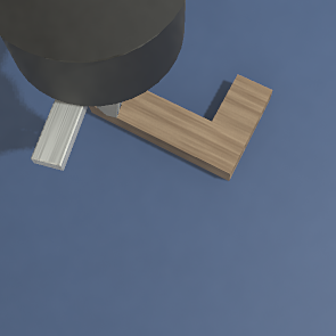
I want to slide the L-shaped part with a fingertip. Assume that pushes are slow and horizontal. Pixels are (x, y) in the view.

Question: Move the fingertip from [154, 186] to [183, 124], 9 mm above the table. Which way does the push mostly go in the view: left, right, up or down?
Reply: up

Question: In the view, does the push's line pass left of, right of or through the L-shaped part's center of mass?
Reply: Through it

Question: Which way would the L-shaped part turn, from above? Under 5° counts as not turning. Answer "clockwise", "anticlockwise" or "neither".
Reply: neither
